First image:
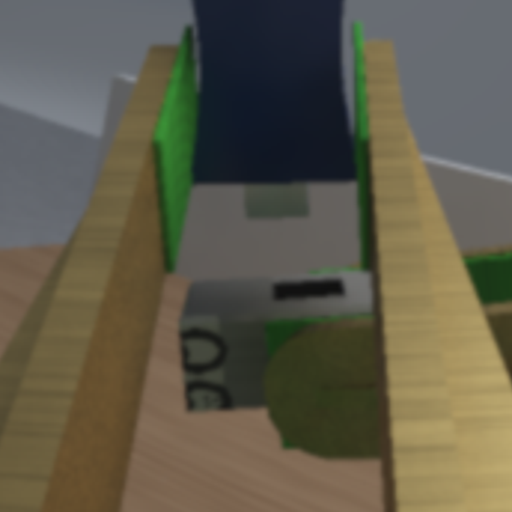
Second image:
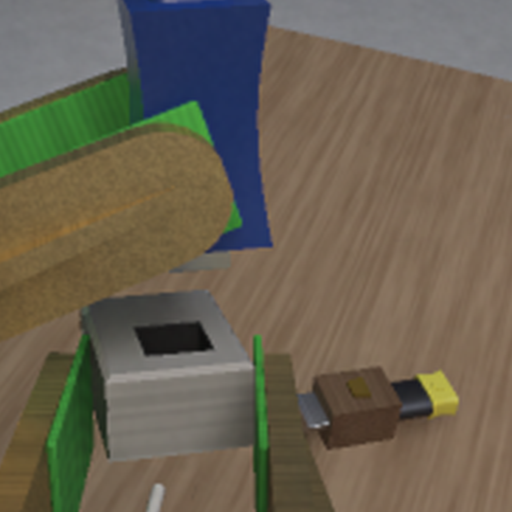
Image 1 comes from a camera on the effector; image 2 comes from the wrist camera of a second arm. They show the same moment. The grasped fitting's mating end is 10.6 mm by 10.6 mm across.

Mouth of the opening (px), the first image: [308, 288]
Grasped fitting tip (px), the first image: [278, 211]
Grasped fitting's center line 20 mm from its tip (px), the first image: [274, 95]
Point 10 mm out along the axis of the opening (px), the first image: [304, 231]
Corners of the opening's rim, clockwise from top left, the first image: [274, 282], [340, 278], [344, 295], [274, 300]
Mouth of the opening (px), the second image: [173, 338]
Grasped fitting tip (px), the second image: [194, 258]
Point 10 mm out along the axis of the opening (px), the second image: [172, 285]
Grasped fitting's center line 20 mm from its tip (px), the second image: [191, 148]
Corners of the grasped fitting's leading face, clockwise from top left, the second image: [162, 249], [218, 244], [229, 267], [170, 273]
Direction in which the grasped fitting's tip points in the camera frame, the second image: [0.02, 0.93, 0.36]
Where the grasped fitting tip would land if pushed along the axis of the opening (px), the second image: [194, 326]
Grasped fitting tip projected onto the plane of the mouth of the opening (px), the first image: [284, 283]
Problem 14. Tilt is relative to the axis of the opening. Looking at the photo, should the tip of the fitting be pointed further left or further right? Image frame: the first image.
It should be pointed further right.
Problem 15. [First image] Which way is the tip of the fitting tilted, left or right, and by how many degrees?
Left, 2.0 degrees
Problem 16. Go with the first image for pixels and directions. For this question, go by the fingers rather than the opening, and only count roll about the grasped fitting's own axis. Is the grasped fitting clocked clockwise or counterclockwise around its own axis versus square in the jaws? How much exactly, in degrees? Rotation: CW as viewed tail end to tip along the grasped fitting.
0.4° clockwise
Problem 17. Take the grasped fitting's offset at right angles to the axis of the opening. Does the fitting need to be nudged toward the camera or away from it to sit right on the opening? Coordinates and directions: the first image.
Toward it
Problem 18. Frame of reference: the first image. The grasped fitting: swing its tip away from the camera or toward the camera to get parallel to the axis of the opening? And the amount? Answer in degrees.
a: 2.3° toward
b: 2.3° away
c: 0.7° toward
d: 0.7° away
a
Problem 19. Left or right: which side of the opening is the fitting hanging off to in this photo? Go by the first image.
left
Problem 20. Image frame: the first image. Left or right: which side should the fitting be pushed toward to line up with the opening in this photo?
right
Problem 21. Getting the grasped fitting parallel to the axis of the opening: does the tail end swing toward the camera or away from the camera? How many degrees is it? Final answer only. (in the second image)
2.5° away
